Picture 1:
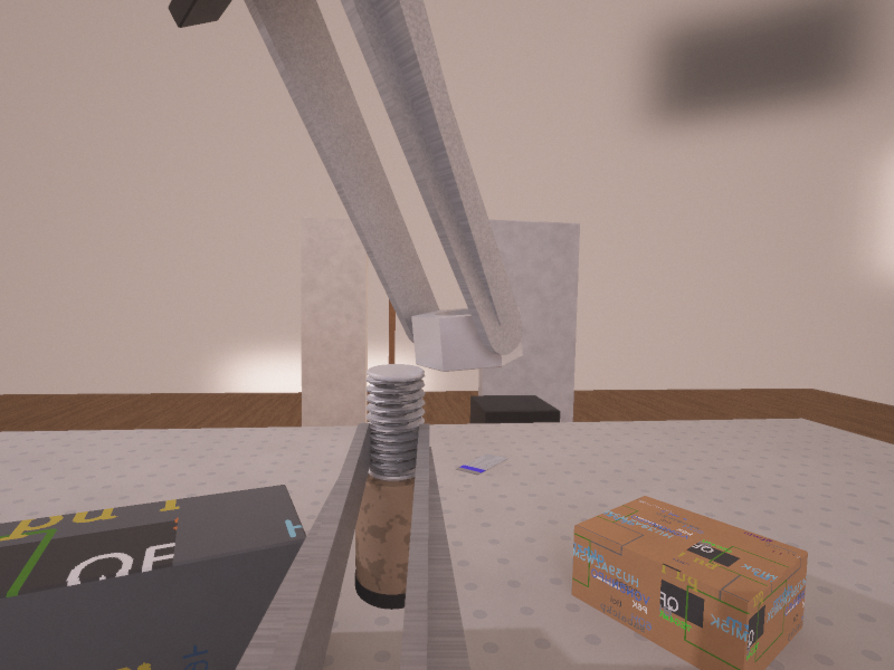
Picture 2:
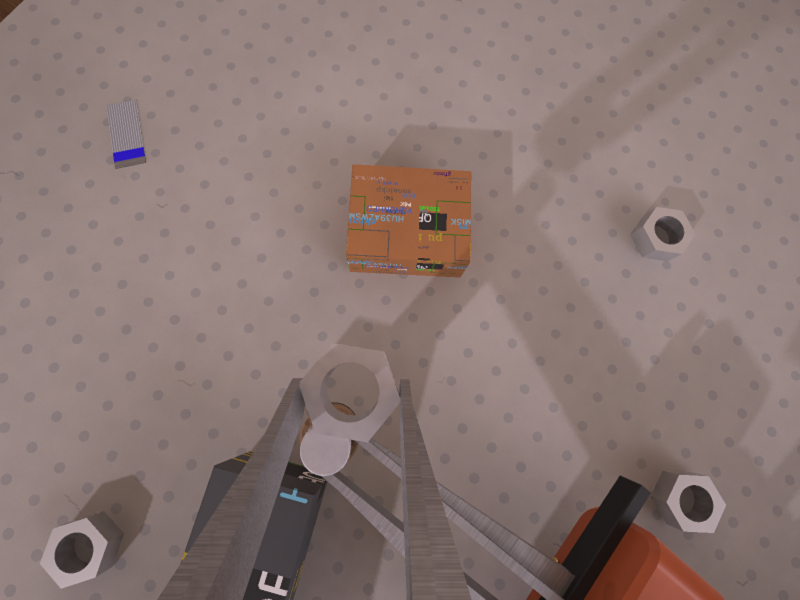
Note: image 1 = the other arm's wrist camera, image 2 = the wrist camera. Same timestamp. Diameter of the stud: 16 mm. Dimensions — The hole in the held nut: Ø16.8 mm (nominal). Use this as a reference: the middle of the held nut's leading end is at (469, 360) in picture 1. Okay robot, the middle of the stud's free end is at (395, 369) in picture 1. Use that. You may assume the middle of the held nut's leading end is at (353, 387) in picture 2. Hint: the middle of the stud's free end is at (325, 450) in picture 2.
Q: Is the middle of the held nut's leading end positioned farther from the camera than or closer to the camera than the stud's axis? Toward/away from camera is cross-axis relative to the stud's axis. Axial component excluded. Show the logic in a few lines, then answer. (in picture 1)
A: Leading end at (469, 360), stud at (395, 369)
Gap along the axis ≈ 1.6 mm
Pushed straight on, it lands at (469, 366)
Its miss has a component of 4.2 px farther from the camera
Scale that way ≈ 0.79 px/mm
Offset = 4.2 / 0.79 = 5.3 mm
Answer: farther
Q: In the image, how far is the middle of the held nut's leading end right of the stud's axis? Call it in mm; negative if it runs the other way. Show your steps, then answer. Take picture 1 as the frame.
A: Leading end at (469, 360), stud at (395, 369)
Gap along the axis ≈ 1.6 mm
Pushed straight on, it lands at (469, 366)
Its miss has a component of 73.6 px right
Scale that way ≈ 3.69 px/mm
Offset = 73.6 / 3.69 = 19.9 mm
Answer: 19.9
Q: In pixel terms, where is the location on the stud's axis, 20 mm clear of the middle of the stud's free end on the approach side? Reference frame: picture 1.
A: (395, 294)
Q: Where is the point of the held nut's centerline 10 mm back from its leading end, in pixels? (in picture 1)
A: (466, 324)
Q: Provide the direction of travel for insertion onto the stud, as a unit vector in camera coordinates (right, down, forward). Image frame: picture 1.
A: [-0.02, 0.99, 0.15]
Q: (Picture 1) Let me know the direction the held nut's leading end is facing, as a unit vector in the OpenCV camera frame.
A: [0.08, 0.99, 0.13]
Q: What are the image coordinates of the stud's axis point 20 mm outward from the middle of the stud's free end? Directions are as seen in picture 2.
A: (320, 462)
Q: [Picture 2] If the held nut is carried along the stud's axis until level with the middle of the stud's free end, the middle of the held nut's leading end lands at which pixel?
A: (353, 387)
